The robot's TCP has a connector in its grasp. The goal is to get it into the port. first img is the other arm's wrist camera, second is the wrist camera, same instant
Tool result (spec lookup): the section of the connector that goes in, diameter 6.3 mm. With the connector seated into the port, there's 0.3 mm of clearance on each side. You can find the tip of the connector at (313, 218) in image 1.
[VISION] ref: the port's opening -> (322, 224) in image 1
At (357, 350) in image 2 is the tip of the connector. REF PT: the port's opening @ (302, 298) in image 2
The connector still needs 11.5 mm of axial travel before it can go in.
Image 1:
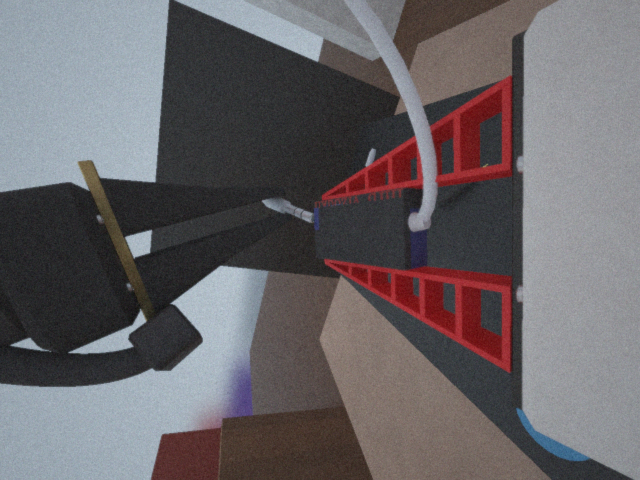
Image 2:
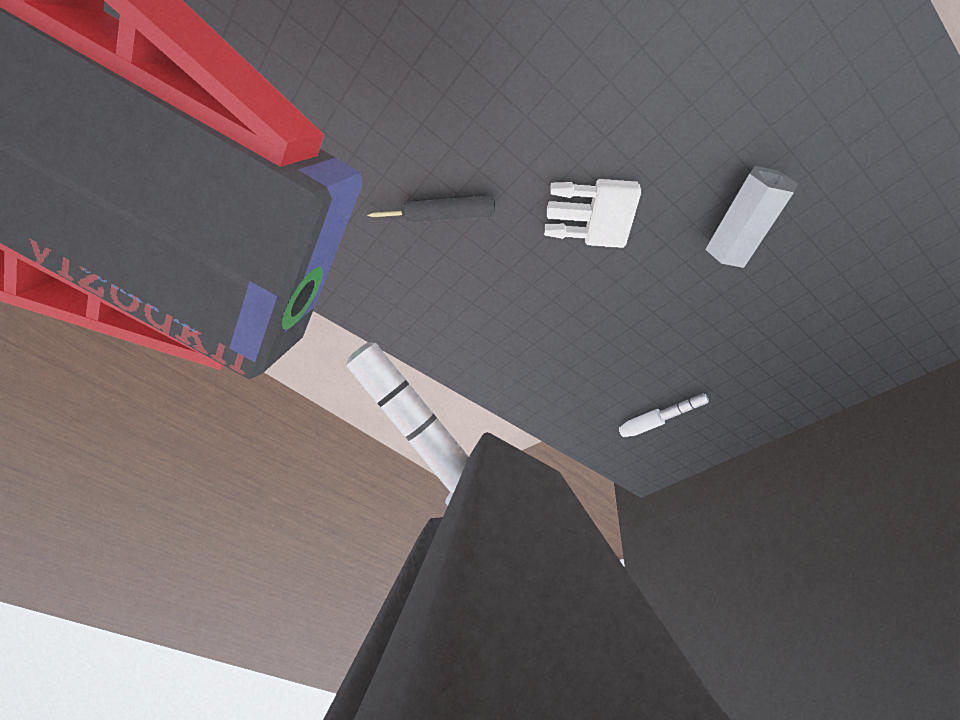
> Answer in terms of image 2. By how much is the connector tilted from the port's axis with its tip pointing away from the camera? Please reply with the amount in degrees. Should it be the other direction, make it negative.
-2
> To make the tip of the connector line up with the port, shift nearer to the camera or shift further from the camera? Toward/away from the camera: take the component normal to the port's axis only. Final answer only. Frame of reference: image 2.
nearer
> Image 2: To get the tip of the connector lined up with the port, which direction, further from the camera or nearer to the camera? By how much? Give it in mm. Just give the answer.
nearer, 3.2 mm
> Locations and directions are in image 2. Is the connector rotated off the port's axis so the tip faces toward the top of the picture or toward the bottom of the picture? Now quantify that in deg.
up, 21°
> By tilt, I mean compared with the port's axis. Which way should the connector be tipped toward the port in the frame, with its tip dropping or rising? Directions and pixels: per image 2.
dropping
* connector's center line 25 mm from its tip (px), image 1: (290, 209)
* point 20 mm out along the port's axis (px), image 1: (305, 225)
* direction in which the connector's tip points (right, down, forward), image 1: [0.70, 0.33, -0.63]
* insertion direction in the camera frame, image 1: [0.59, 0.02, -0.81]
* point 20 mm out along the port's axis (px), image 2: (409, 358)
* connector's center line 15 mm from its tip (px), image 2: (413, 417)
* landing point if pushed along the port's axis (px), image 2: (297, 316)
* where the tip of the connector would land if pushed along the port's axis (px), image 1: (323, 218)
